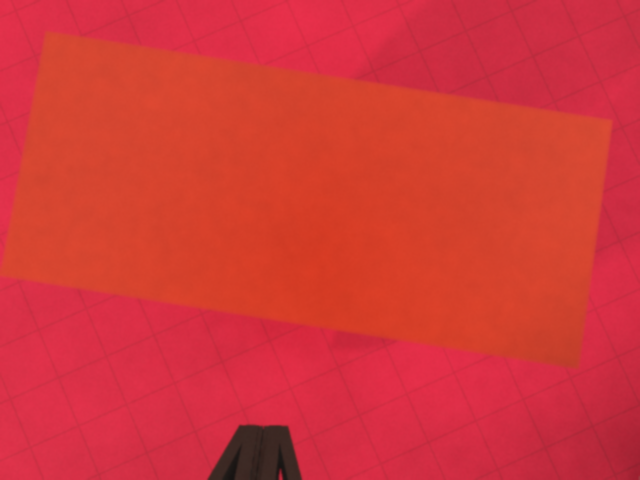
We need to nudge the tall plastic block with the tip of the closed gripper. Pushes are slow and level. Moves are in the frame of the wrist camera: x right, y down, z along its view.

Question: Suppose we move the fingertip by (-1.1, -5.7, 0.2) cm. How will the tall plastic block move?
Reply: It slides, and turns clockwise by about 40° (seen from above).
